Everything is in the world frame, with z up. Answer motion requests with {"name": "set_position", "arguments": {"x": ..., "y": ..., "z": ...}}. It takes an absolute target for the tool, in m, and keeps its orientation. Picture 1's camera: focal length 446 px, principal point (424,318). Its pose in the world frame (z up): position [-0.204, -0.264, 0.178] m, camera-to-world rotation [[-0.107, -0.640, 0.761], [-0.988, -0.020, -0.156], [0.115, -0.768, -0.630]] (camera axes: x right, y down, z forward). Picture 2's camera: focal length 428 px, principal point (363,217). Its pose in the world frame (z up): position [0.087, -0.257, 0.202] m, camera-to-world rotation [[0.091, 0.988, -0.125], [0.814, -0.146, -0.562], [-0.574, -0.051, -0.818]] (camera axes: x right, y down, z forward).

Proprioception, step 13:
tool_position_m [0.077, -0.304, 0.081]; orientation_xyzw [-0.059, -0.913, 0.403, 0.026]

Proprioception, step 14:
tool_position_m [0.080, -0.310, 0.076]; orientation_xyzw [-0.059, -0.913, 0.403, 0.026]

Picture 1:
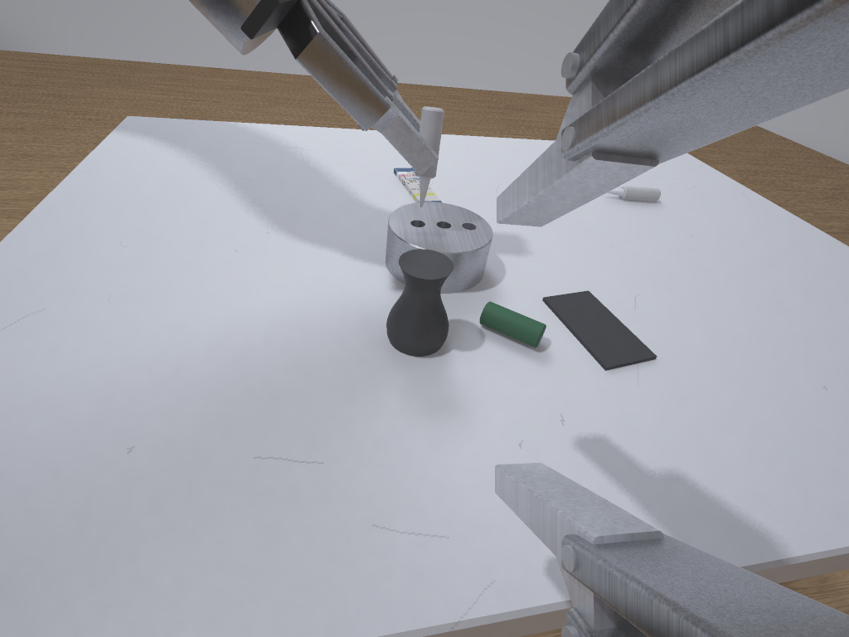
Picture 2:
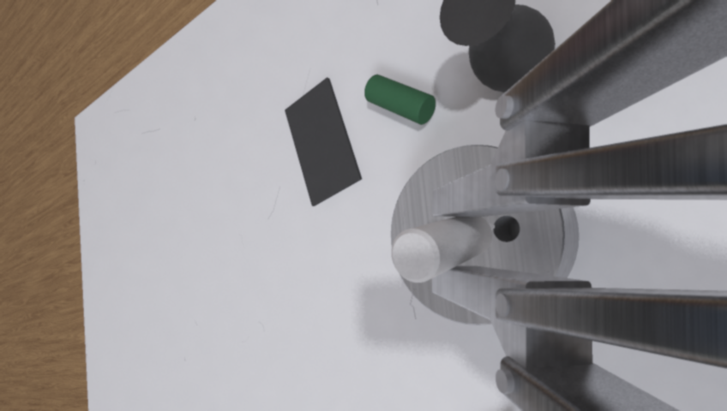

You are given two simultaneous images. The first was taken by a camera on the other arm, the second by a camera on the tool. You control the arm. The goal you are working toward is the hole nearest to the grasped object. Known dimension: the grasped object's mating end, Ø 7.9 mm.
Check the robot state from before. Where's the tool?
[0.080, -0.310, 0.076]
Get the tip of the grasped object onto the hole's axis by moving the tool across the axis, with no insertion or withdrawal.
{"name": "set_position", "arguments": {"x": 0.081, "y": -0.309, "z": 0.076}}
